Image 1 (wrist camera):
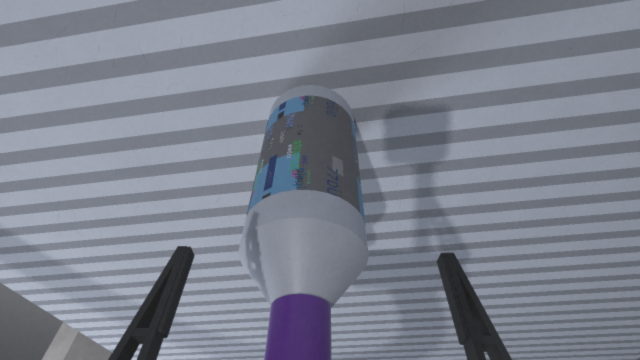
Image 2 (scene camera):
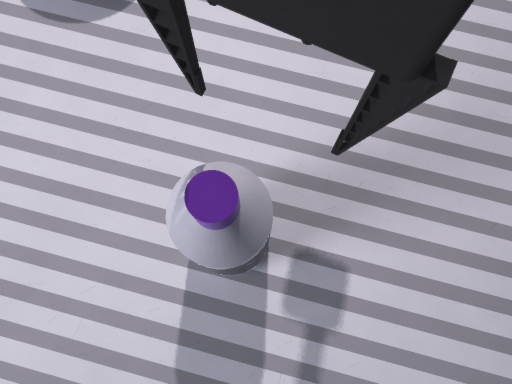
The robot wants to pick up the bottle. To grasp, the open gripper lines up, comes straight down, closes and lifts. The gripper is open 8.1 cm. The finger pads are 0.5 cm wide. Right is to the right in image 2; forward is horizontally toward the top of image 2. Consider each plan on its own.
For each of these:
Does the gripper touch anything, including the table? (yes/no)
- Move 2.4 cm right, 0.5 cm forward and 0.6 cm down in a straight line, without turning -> no
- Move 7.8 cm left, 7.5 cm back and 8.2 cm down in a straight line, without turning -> yes
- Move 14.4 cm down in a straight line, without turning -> no
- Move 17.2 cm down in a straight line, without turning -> yes
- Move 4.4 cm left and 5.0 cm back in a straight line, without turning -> no
